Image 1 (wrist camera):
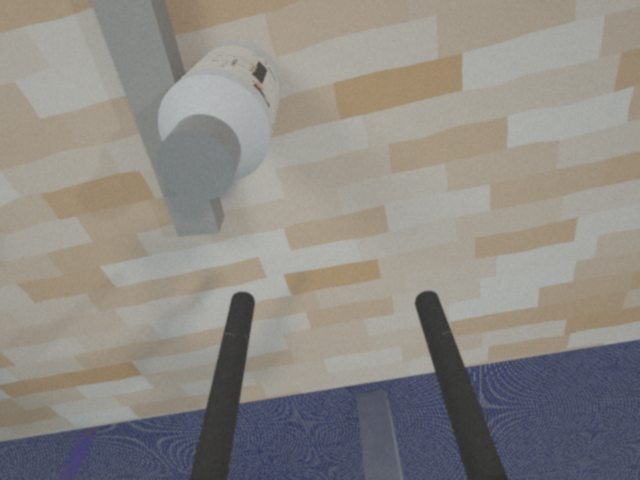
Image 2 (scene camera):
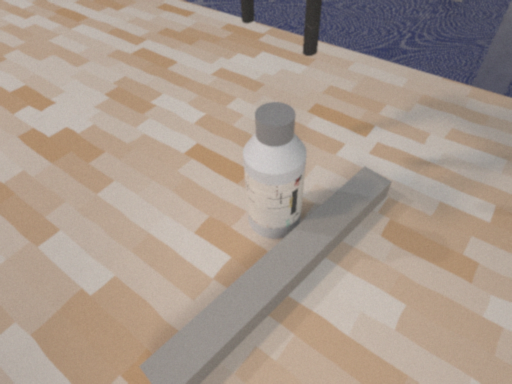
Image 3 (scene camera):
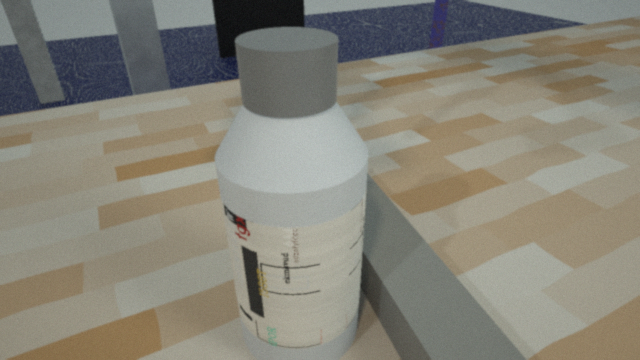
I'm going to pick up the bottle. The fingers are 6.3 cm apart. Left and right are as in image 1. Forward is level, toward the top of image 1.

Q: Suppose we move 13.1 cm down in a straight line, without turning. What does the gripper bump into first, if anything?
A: Nothing
